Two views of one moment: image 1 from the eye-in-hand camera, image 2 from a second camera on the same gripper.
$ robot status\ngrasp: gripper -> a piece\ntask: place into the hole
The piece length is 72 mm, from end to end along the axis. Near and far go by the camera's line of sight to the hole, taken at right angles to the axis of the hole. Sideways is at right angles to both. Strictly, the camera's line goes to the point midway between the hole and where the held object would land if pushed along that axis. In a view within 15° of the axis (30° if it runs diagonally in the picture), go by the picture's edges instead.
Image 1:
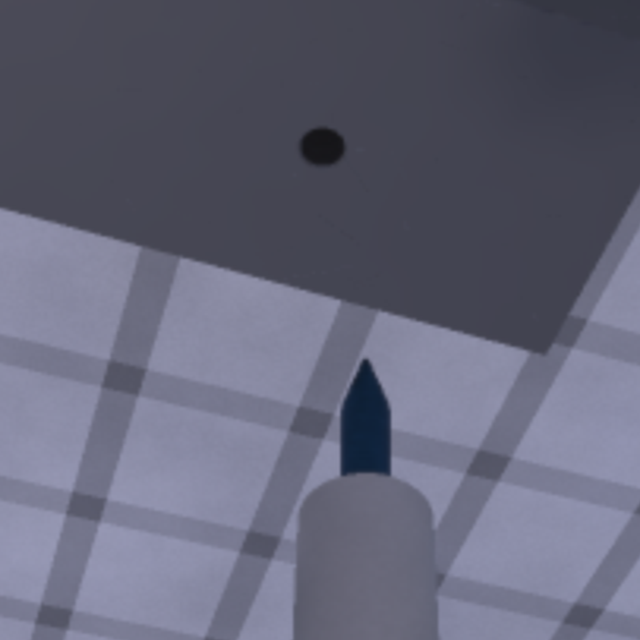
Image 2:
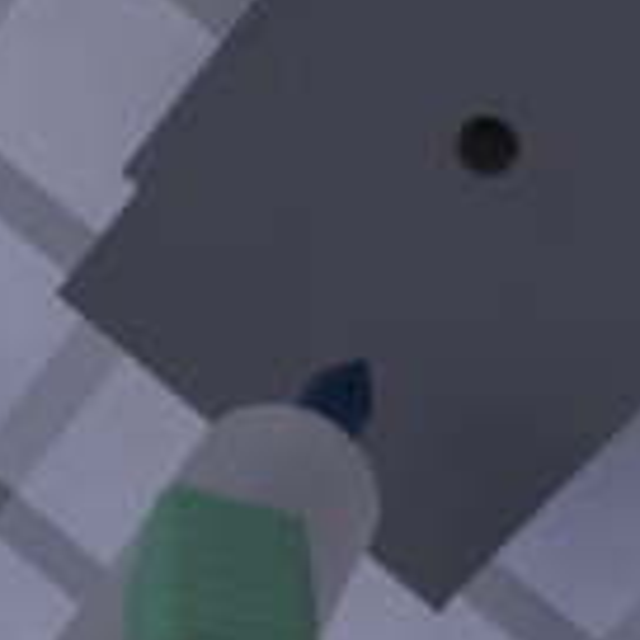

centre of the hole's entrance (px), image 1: [322, 148]
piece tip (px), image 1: [365, 360]
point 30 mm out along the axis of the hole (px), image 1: [317, 285]
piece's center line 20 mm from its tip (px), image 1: [365, 484]
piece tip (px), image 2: [362, 362]
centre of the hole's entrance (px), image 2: [487, 147]
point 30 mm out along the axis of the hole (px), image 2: [424, 248]
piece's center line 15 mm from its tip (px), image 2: [317, 436]
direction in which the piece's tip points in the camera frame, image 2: [0.31, -0.33, 0.89]
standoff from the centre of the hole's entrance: 43.4 mm
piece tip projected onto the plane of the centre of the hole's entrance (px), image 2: [462, 198]
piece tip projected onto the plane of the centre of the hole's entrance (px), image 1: [365, 151]
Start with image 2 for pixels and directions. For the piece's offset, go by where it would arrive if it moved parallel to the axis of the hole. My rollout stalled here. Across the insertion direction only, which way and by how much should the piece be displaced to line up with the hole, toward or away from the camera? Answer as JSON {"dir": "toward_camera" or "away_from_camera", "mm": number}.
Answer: {"dir": "toward_camera", "mm": 5.8}
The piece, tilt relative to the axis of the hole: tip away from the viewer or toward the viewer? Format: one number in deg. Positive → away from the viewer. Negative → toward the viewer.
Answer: 0
